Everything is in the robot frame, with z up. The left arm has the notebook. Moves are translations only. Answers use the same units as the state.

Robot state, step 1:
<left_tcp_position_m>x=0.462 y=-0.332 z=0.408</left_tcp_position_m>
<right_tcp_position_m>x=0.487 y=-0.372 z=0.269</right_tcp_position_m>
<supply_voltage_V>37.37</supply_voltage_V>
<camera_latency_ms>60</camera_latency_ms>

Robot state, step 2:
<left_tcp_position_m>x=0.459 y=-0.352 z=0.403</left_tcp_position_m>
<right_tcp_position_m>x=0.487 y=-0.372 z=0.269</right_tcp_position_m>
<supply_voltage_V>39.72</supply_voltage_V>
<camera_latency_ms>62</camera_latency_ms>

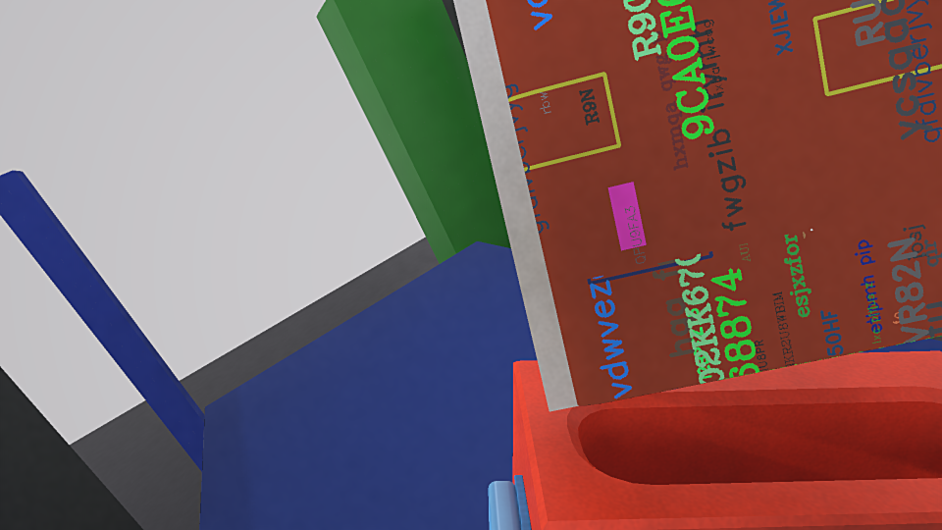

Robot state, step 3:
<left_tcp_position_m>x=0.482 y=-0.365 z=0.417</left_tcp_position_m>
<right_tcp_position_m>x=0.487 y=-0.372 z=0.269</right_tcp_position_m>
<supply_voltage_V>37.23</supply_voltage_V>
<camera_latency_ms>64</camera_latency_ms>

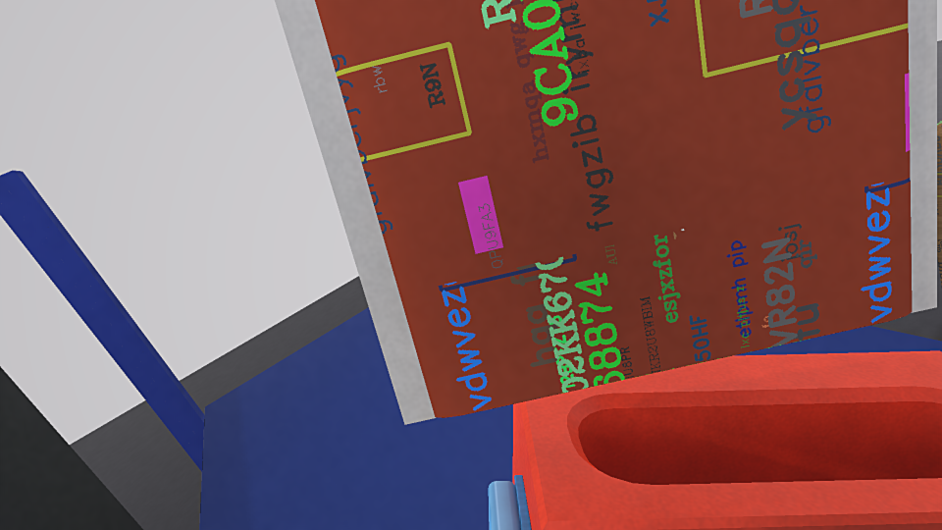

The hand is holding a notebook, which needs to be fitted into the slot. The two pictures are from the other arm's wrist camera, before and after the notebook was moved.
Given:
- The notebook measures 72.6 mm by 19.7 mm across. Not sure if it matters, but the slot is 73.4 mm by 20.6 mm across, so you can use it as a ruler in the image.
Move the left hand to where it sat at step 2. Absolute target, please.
x=0.459 y=-0.352 z=0.403
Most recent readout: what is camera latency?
64 ms
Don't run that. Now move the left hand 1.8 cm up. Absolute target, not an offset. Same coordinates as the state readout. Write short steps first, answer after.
Now at x=0.482 y=-0.365 z=0.417
Move by x=0.000 y=0.000 z=0.018
x: 0.482 + 0.000 = 0.482
y: -0.365 + 0.000 = -0.365
z: 0.417 + 0.018 = 0.435
=> x=0.482 y=-0.365 z=0.435
